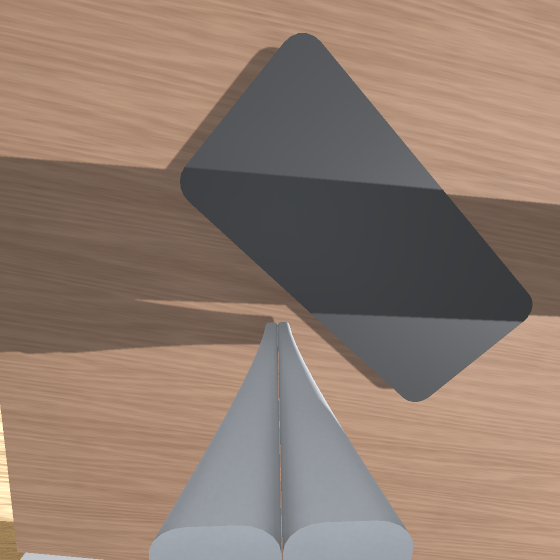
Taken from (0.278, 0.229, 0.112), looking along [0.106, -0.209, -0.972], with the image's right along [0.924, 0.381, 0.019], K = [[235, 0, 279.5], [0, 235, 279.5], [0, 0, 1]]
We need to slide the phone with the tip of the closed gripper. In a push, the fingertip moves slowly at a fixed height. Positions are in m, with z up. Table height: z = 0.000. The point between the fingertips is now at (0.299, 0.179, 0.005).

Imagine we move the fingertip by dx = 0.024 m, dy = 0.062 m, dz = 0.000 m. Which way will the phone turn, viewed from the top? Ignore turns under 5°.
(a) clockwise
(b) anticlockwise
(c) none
c

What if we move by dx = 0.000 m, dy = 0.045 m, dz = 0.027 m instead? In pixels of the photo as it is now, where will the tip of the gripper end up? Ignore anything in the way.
(328, 260)

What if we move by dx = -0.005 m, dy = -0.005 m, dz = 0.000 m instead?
(264, 339)
